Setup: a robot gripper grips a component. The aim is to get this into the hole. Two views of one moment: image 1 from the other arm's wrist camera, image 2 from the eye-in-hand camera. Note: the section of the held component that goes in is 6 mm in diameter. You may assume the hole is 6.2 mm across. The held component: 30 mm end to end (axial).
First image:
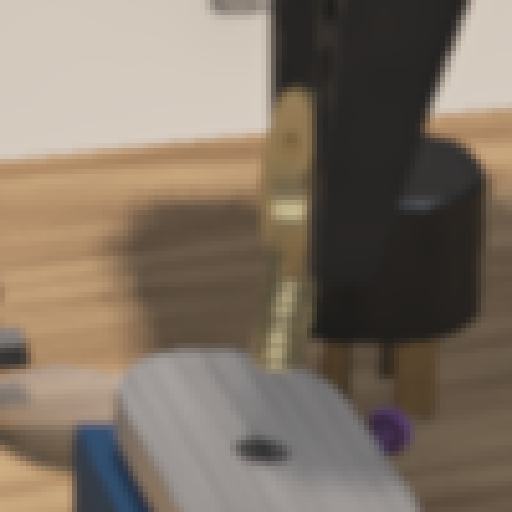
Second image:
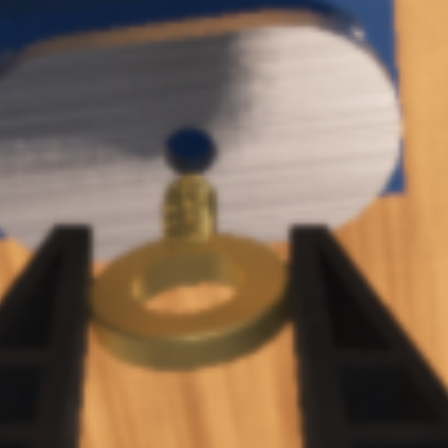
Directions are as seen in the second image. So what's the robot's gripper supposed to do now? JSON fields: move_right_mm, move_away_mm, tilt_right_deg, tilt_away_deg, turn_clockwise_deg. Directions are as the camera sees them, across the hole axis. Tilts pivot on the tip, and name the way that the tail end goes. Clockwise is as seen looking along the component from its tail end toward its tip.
{"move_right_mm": 0.0, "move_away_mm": 0.0, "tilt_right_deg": 0, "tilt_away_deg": 0, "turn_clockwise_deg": 0}
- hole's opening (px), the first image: (261, 451)
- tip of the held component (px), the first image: (276, 361)
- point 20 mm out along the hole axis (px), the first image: (288, 285)
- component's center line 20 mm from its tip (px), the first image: (304, 190)
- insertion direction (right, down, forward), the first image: [-0.17, 0.91, 0.38]
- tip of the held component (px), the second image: (189, 198)
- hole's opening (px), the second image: (189, 152)
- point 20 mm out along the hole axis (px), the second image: (190, 240)
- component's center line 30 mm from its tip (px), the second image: (190, 352)
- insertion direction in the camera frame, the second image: [0.00, -0.51, 0.86]
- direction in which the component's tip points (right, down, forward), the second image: [0.00, -0.51, 0.86]
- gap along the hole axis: 11 mm
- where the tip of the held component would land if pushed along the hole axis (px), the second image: (189, 152)
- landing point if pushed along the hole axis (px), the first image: (262, 451)
